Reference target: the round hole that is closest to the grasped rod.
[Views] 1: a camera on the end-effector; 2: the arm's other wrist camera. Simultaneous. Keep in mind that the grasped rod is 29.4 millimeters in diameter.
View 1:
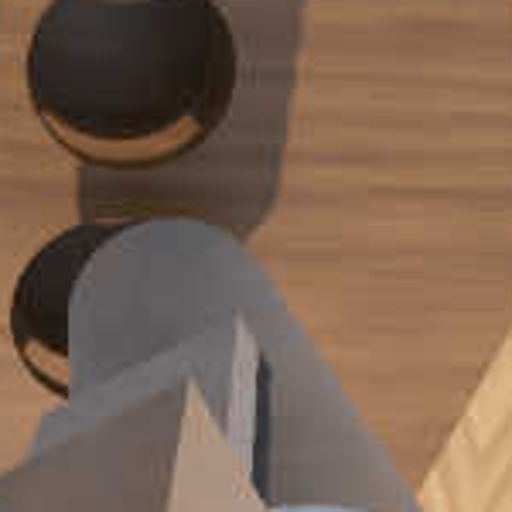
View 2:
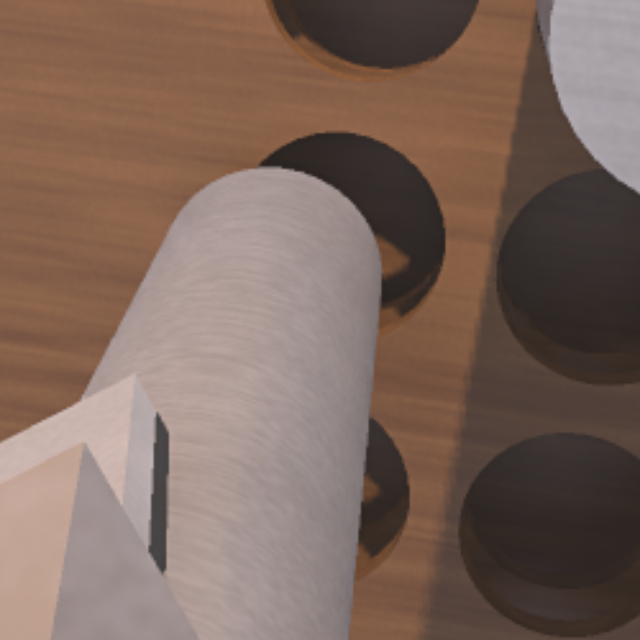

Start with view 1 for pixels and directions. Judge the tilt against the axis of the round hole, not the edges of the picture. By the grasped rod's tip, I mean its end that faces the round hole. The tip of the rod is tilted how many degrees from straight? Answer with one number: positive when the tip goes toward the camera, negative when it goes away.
-8°

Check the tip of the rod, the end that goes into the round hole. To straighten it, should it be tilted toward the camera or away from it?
Toward the camera

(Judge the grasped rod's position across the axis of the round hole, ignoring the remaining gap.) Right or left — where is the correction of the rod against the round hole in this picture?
Left

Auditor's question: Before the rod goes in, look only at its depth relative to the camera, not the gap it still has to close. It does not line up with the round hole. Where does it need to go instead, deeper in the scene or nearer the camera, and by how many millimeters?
Deeper in the scene, 0.9 mm

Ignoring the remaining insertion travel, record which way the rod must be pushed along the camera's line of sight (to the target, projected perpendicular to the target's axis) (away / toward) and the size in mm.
Away, 0.9 mm
